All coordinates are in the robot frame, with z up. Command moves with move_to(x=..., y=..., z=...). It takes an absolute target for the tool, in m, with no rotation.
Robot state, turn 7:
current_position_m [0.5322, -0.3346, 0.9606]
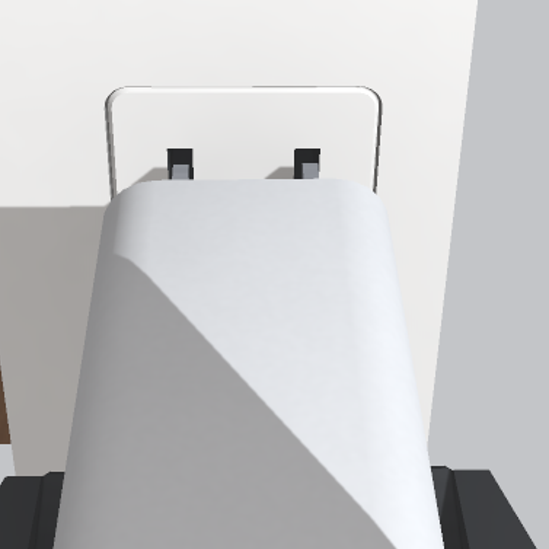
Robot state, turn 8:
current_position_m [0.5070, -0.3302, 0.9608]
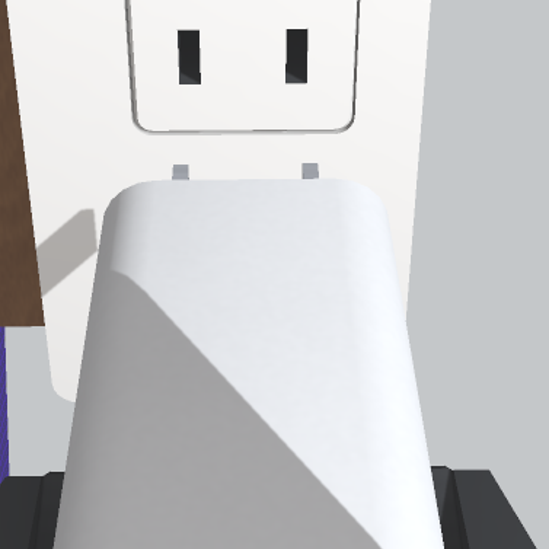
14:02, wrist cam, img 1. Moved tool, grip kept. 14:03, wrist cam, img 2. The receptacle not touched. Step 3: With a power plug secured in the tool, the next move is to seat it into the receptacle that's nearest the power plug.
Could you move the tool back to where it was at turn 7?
move_to(x=0.5322, y=-0.3346, z=0.9606)
